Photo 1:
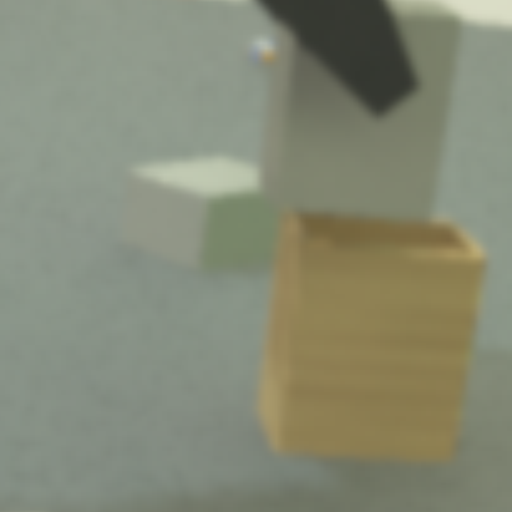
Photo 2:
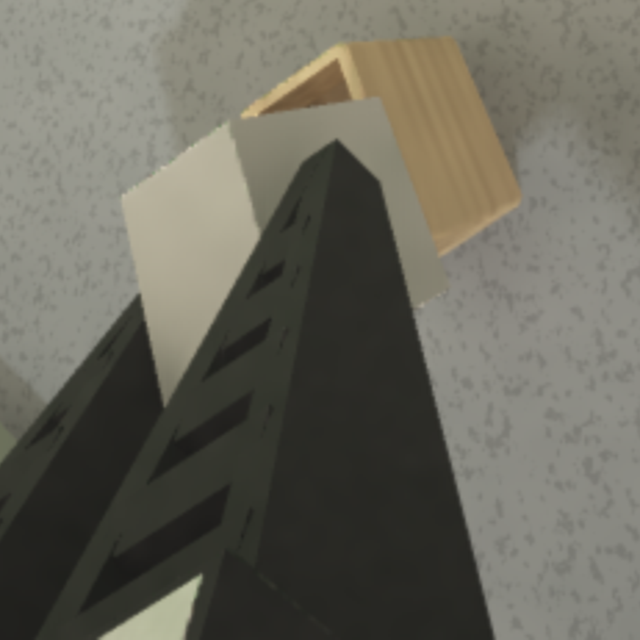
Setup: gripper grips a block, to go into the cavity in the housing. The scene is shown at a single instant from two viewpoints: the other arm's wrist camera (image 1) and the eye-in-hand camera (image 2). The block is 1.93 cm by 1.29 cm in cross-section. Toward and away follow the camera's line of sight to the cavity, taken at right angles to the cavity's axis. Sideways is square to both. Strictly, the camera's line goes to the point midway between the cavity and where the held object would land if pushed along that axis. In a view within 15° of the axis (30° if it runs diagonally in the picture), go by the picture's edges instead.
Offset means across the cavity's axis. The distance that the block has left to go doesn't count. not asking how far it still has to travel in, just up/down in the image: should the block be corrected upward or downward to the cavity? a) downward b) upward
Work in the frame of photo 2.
b
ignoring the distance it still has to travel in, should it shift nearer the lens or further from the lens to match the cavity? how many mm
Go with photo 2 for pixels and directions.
further from the lens, 8.7 mm
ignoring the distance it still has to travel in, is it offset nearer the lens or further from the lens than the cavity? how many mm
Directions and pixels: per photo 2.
nearer the lens, 8.7 mm
